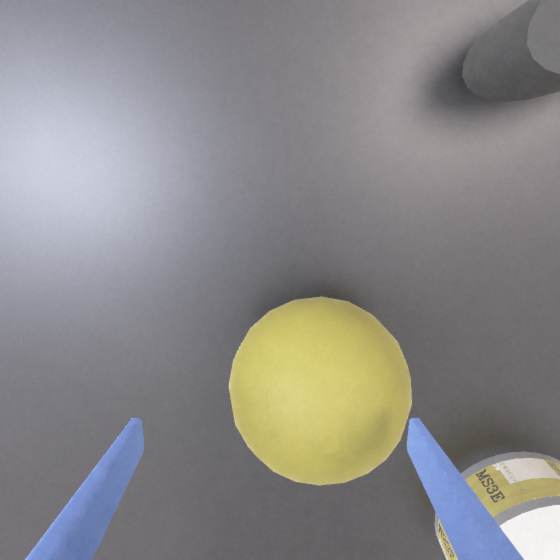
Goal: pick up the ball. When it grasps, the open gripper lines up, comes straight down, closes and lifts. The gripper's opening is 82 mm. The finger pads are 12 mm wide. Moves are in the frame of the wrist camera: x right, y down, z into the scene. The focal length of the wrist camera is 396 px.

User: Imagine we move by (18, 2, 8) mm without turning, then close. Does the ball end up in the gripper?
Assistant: No

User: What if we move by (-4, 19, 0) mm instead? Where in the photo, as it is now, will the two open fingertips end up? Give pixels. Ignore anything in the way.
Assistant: (130, 493) and (395, 492)

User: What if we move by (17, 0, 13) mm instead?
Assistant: (206, 418) and (446, 418)
